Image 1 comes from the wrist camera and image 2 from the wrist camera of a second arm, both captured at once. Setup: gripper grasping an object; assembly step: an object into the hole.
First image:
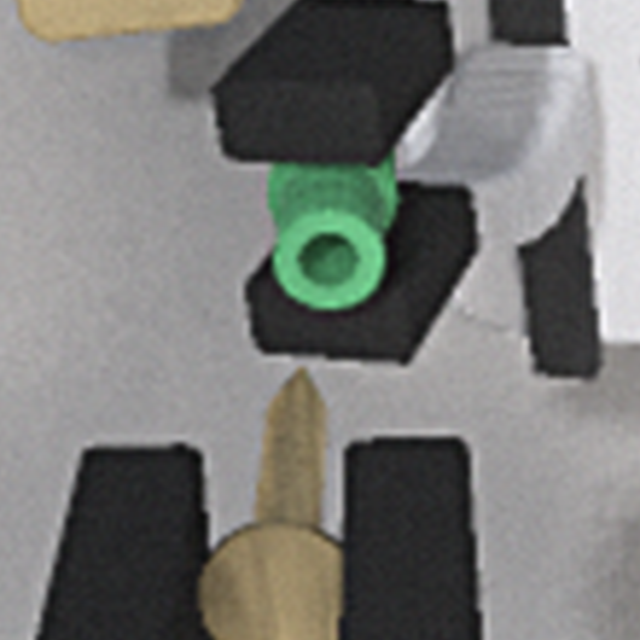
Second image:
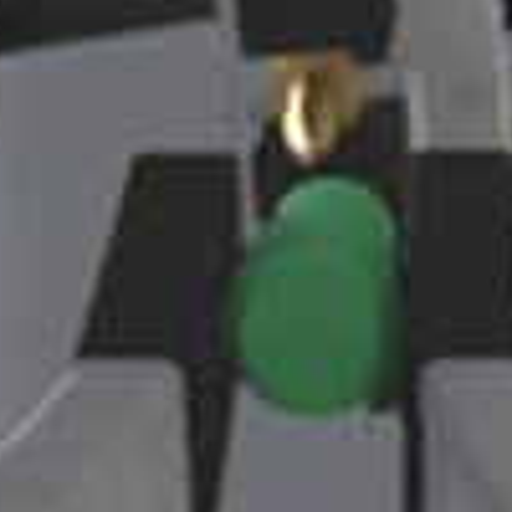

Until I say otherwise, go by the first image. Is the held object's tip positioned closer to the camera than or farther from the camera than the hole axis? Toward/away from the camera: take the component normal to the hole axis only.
closer

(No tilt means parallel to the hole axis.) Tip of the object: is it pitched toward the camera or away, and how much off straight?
Away, 3°

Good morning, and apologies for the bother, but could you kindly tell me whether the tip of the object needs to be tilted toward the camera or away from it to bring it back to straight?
Toward

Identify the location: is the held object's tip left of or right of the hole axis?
left

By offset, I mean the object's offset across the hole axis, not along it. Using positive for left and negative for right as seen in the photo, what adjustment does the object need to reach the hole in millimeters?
-2 mm
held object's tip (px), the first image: [301, 369]
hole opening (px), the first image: [328, 259]
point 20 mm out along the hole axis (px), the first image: [323, 366]
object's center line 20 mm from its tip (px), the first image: [289, 497]
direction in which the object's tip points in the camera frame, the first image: [0.02, -0.26, 0.97]
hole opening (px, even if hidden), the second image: [332, 240]
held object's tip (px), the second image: [308, 154]
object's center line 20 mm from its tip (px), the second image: [313, 112]
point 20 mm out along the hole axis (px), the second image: [346, 182]
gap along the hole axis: 27 mm
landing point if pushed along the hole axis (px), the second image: [283, 228]
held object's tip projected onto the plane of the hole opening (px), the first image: [312, 221]

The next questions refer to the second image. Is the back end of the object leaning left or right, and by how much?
Left, 3°

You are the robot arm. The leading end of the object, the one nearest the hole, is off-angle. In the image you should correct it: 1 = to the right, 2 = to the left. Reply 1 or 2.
2
